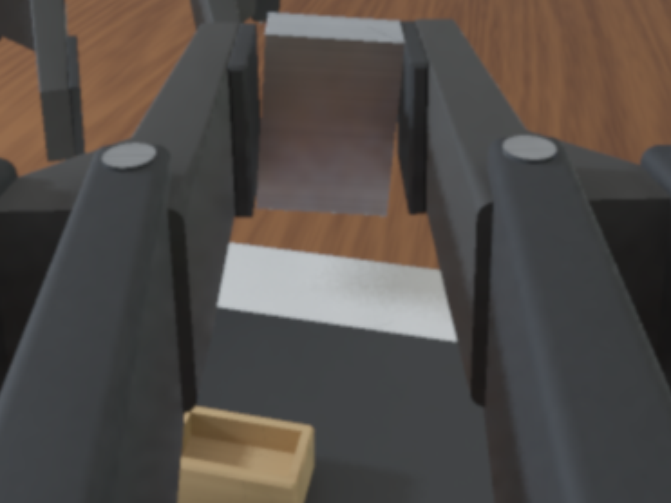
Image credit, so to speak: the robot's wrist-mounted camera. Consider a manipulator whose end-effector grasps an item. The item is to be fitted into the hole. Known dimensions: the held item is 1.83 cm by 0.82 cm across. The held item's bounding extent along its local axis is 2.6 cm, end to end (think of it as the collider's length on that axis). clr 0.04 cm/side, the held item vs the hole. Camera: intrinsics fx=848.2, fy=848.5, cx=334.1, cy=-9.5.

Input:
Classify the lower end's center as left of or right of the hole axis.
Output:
right
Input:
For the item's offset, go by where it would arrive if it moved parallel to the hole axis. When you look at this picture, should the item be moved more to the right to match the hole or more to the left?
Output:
left
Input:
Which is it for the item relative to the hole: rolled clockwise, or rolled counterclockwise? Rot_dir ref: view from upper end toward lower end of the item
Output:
counterclockwise
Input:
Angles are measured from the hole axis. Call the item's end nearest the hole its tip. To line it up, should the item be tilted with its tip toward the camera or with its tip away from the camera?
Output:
Tilt it 2° with its tip toward the camera.
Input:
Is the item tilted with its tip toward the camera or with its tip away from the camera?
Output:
It's tilted 2° with its tip away from the camera.
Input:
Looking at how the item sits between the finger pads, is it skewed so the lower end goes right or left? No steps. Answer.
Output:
left
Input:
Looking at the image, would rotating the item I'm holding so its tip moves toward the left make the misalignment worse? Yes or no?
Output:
Yes
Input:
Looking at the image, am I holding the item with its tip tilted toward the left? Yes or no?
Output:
Yes
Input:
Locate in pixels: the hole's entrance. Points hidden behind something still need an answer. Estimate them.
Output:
[237, 442]
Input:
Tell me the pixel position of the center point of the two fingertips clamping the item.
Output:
[328, 89]
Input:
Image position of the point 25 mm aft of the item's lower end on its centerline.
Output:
[334, 35]
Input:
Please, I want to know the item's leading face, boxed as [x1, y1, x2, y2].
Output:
[256, 178, 386, 216]
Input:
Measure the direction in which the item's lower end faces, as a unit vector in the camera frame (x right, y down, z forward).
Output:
[-0.07, 0.95, 0.30]
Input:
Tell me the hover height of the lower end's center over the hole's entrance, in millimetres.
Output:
43.9 mm
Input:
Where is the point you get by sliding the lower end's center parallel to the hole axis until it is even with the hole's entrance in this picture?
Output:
[319, 442]
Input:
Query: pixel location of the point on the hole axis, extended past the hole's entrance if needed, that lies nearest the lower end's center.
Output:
[231, 196]
